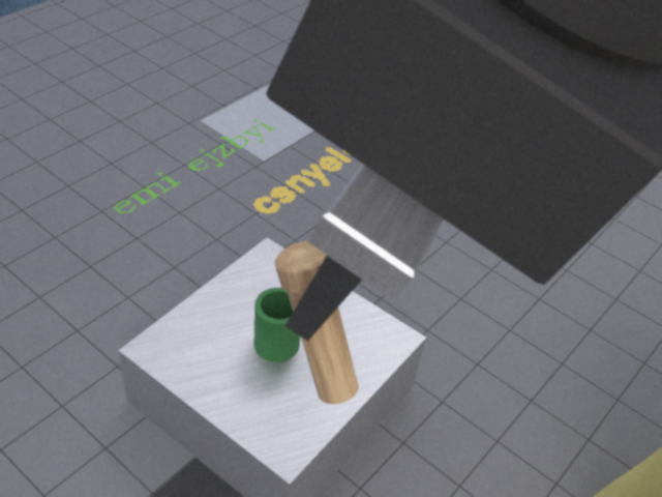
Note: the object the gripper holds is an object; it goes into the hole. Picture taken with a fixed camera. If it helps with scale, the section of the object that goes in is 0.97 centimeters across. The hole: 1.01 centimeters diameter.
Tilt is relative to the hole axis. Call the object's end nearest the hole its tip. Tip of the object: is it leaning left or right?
Right.
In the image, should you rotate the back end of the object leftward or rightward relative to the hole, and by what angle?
Rightward, 18°
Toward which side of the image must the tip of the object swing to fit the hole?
Left
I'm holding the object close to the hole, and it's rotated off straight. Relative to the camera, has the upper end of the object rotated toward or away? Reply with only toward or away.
away
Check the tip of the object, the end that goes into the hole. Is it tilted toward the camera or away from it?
Toward the camera
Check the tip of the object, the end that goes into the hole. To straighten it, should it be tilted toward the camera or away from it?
Away from it
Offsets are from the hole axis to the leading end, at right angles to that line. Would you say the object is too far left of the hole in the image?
No
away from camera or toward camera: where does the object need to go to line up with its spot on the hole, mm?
away from camera, 32.6 mm
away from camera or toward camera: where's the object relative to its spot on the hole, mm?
toward camera, 32.6 mm
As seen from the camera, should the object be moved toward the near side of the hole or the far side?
far
